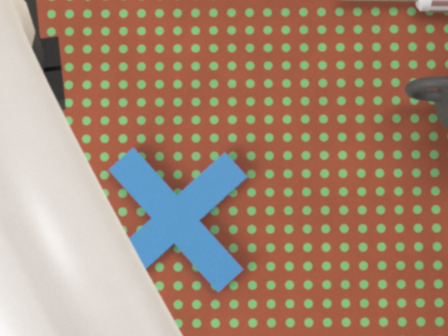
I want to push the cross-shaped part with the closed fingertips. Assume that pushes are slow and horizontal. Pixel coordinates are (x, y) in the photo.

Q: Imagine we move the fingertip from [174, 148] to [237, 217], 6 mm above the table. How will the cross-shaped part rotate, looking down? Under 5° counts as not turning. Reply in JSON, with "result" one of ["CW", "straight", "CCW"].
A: {"result": "CW"}
